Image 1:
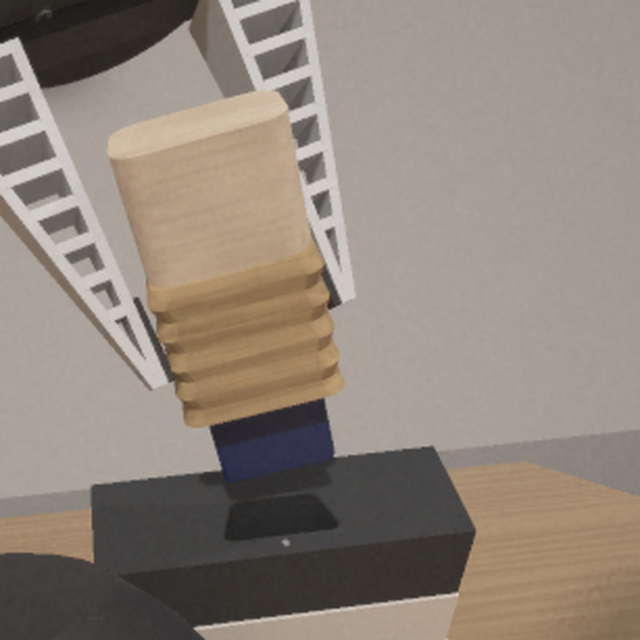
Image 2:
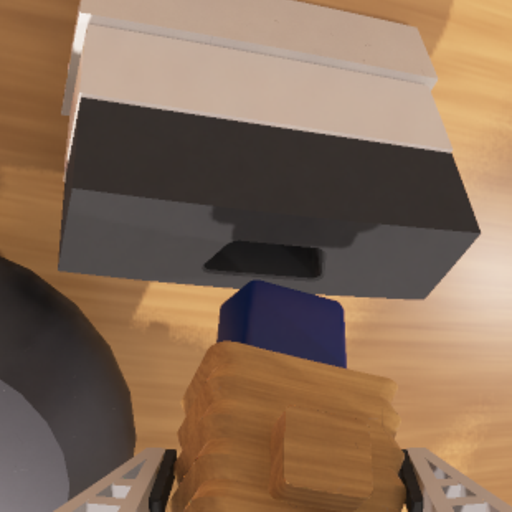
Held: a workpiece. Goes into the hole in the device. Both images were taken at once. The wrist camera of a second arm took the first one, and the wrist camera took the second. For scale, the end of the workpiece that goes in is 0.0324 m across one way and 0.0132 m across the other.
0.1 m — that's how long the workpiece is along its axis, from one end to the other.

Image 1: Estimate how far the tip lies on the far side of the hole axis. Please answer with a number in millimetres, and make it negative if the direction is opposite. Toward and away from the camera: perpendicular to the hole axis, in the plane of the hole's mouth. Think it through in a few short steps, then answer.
Image 1: tip at (277, 457), hole at (277, 514)
Image 2: tip at (288, 306), hole at (270, 261)
Let g be the gap along the axis, d the offset away from image 1's camera, and s the offset to the right in image 1
s ≈ -1.1 mm
In image 1 it looks 16.4 mm out along the axis: 0.65 g + 0.76 d = 16.4
In image 2 it looks 11.7 mm out along the axis: 0.84 g - 0.44 d + 0.33 s = 11.7
Solving: g = 17.7 mm, d = 6.4 mm
Answer: 6.4

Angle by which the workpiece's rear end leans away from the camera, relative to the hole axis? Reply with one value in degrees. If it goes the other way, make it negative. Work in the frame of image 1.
5

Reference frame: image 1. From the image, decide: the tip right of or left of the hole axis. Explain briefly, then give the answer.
Tip at (277, 457), hole at (277, 514)
Gap along the axis ≈ 17.8 mm
Pushed straight in, it lands at (275, 498)
Its miss has a component of 3.6 px left
Scale that way ≈ 3.33 px/mm
Offset = 3.6 / 3.33 = 1.1 mm
Answer: left
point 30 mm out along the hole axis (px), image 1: (282, 443)
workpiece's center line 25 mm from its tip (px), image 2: (287, 387)
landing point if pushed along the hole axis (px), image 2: (280, 248)
